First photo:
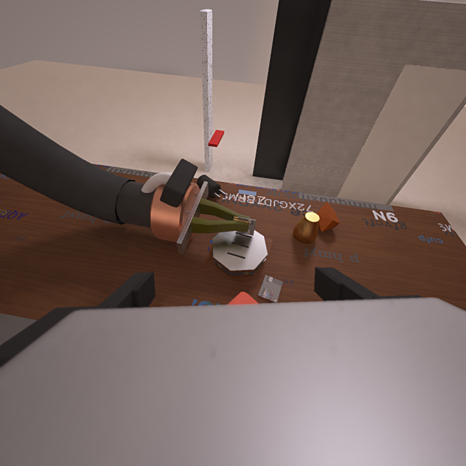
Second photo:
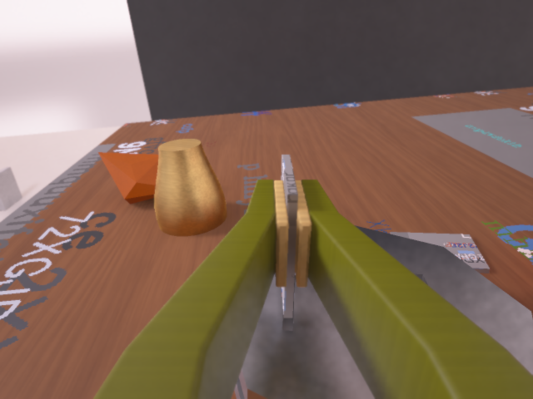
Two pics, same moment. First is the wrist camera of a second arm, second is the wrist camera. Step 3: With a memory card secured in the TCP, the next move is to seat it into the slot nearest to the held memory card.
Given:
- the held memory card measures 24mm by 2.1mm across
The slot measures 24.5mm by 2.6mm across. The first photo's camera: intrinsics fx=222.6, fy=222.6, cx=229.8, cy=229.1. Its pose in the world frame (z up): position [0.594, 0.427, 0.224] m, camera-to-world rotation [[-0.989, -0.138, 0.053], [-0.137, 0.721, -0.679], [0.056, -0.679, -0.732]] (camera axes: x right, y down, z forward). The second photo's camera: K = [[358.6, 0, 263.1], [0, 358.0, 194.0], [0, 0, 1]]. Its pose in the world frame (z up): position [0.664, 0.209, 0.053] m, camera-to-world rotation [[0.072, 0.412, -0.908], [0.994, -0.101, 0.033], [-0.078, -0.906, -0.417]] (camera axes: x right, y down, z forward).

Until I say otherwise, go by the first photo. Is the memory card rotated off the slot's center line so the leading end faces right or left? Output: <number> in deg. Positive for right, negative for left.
0

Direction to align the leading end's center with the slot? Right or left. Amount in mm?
left, 1.6 mm

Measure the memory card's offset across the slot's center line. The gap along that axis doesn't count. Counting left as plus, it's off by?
-1.6 mm

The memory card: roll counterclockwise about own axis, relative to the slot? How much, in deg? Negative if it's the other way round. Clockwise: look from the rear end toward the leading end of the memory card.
6

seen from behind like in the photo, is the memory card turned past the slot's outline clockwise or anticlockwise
anticlockwise

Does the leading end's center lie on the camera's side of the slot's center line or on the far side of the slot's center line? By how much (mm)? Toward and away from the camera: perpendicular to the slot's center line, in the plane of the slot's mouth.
far side, 0.9 mm

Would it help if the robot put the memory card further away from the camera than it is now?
No
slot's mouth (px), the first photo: (243, 234)
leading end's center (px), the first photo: (245, 233)
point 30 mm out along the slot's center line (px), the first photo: (245, 221)
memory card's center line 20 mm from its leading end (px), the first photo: (246, 224)
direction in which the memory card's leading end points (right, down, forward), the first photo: [-0.03, 0.62, 0.78]
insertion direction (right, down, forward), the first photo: [-0.03, 0.62, 0.78]
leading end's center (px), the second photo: (285, 284)
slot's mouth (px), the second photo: (289, 294)
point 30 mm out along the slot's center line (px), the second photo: (293, 190)
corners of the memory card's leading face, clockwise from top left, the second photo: (279, 258), (286, 258), (292, 318), (283, 318)
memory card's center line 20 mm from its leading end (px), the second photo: (287, 218)
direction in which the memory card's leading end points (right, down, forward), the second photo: [0.00, 0.91, 0.43]
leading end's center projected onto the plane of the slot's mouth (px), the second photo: (285, 290)
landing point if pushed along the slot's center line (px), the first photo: (244, 234)
